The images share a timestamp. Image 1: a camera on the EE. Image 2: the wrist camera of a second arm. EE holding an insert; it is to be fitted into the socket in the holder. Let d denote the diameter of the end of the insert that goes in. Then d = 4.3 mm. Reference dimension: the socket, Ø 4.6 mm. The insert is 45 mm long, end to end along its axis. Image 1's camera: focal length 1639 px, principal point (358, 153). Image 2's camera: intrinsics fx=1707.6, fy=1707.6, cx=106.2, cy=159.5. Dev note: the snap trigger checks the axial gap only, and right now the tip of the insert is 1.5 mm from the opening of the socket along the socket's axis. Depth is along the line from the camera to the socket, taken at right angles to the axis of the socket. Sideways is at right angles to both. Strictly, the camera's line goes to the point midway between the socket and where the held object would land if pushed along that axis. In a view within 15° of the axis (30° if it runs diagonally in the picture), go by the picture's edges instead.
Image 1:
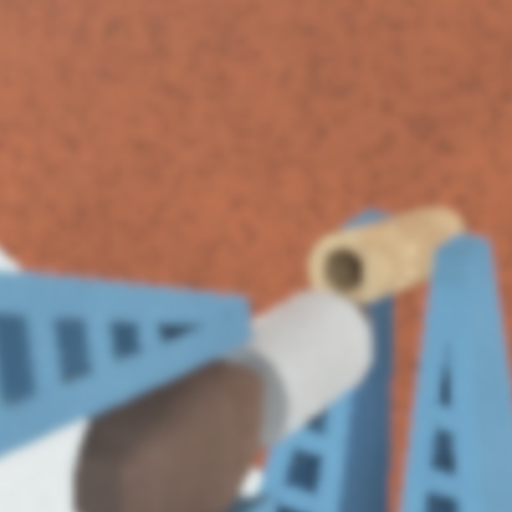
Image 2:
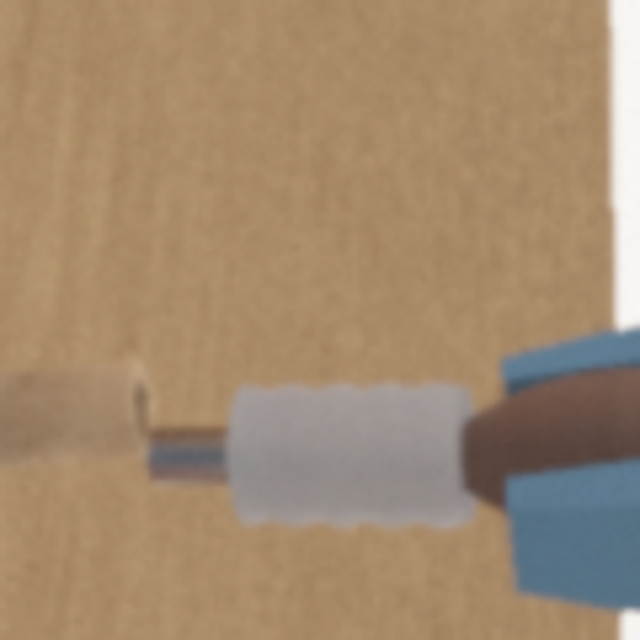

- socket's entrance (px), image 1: (342, 271)
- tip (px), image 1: (354, 320)
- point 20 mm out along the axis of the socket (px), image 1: (240, 305)
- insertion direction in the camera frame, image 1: [0.44, -0.09, 0.89]
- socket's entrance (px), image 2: (142, 408)
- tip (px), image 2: (154, 455)
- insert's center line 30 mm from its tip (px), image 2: (568, 454)
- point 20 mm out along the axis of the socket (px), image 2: (403, 389)
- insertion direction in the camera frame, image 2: [-0.96, 0.11, 0.25]
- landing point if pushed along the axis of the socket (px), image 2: (134, 456)
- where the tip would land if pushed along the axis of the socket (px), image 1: (361, 317)

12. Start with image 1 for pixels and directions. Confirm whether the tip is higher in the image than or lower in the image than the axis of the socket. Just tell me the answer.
lower

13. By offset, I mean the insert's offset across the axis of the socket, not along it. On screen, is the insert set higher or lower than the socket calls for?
lower

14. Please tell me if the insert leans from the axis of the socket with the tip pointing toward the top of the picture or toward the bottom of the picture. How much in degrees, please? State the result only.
up, 6 degrees

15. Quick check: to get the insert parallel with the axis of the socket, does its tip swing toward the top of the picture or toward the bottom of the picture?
down

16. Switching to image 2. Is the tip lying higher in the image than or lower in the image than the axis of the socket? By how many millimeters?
lower, 4 mm
